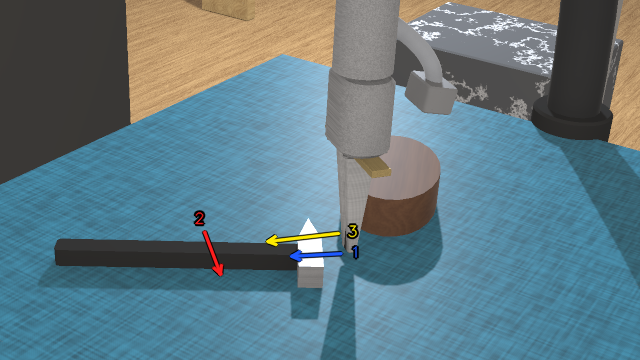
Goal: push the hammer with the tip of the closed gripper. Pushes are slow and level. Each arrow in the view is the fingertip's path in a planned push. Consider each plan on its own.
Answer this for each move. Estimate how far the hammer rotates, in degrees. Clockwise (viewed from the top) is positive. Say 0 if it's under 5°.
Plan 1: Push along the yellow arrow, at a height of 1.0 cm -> -45
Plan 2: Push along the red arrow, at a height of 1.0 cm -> -35
